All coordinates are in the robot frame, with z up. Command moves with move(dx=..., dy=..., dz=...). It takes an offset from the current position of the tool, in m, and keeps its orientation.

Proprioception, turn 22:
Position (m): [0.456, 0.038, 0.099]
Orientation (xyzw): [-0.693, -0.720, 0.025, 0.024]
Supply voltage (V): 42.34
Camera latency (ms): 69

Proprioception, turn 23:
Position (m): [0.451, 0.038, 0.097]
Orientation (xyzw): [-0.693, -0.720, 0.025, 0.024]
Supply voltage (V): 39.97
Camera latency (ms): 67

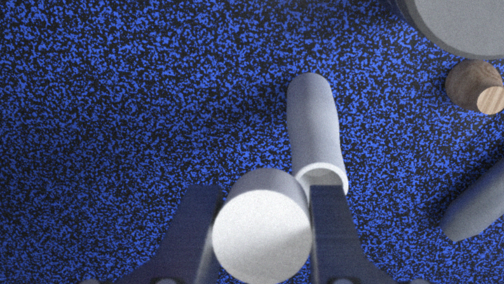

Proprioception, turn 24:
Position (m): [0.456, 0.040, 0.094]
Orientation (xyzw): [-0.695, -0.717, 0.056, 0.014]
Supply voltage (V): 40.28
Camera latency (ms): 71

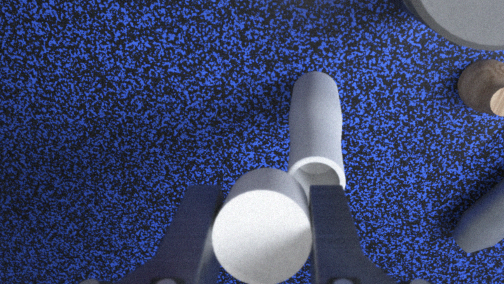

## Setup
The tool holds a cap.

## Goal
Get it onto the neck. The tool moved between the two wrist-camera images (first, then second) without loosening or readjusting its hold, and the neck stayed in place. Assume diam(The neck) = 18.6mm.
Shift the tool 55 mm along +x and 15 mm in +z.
move(dx=0.055, dy=0.000, dz=0.015)
